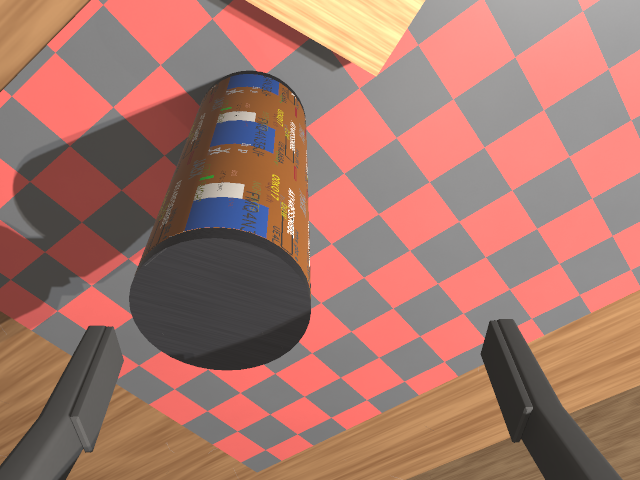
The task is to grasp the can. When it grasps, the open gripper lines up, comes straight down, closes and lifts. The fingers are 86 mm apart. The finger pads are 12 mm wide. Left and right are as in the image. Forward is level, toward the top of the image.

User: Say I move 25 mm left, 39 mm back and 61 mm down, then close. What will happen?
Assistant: It slips out as the fingers close.
